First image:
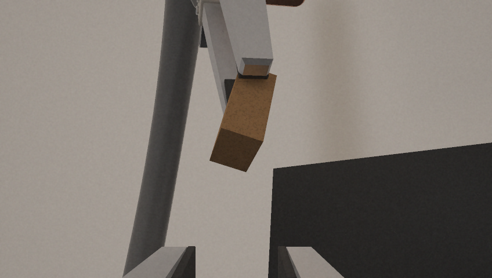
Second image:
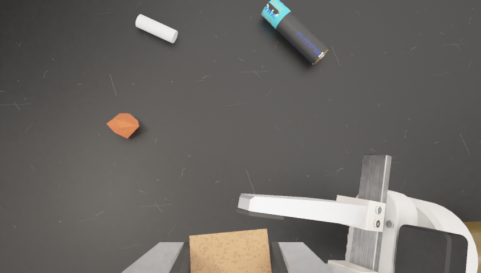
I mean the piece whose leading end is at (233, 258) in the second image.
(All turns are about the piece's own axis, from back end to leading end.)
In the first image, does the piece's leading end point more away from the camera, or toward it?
toward

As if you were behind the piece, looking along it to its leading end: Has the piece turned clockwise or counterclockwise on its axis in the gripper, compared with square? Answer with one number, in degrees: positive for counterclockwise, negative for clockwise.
5

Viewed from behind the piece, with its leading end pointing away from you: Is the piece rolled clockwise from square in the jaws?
no

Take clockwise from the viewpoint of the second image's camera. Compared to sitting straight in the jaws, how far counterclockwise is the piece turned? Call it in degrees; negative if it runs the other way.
5

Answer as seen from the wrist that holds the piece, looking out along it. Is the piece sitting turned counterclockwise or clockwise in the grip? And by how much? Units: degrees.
counterclockwise, 5°
